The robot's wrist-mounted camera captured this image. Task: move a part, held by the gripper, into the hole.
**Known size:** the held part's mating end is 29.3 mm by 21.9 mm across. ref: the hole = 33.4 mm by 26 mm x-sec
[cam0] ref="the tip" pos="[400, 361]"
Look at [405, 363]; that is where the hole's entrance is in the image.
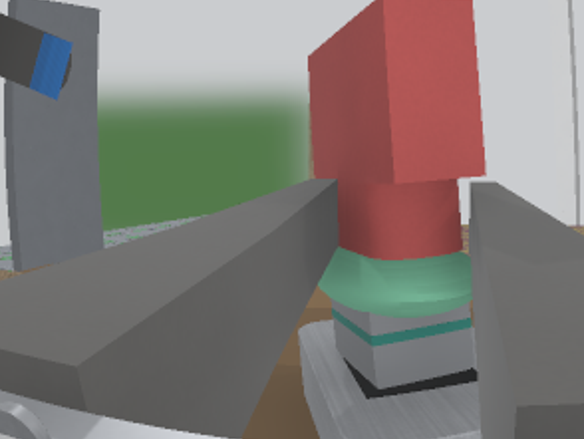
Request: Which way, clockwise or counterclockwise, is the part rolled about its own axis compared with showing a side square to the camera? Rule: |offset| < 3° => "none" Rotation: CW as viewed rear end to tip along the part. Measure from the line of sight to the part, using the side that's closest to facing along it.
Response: Counterclockwise
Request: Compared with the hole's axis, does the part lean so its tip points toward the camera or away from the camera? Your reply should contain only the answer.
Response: Toward
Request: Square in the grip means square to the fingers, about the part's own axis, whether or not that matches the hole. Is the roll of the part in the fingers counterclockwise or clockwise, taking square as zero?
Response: Counterclockwise
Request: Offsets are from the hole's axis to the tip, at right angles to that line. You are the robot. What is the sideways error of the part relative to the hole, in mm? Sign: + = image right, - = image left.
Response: -1 mm
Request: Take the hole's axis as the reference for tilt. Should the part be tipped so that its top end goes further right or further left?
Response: right
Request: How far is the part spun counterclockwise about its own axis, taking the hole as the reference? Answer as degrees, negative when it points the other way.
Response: 6
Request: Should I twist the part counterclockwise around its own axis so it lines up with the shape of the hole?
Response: No
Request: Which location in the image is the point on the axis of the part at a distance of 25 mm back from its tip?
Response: [391, 254]
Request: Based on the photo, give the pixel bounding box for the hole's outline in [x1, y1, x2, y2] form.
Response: [336, 335, 486, 399]
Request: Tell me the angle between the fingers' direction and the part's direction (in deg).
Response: 99
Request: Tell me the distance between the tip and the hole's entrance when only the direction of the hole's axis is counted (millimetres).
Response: 1
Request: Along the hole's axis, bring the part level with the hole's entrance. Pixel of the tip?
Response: [401, 366]
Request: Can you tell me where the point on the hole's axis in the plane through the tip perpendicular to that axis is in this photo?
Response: [405, 358]
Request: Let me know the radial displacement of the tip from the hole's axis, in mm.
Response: 2
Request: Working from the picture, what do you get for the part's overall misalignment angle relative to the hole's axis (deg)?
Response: 3
